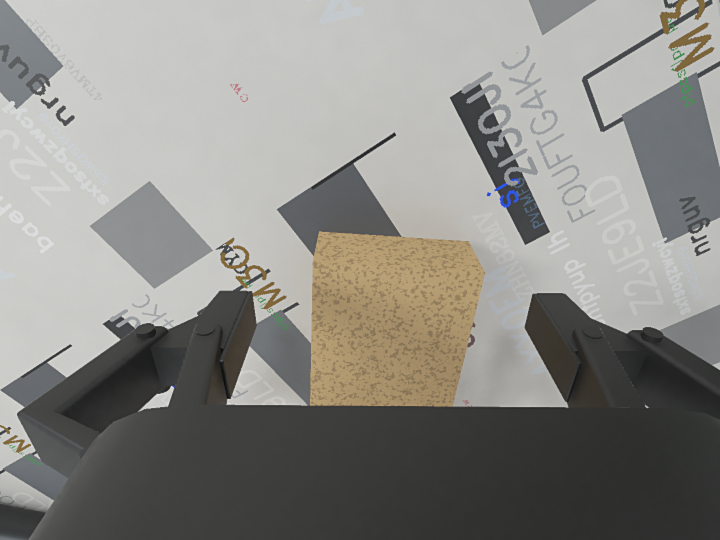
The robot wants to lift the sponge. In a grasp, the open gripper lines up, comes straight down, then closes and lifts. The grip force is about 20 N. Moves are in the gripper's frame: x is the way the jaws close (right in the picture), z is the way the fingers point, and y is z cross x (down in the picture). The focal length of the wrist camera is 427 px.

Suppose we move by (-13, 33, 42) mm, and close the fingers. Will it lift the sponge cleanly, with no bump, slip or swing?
No

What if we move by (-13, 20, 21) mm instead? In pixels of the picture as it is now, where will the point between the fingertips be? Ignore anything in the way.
(351, 322)

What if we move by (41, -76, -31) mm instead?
(686, 20)
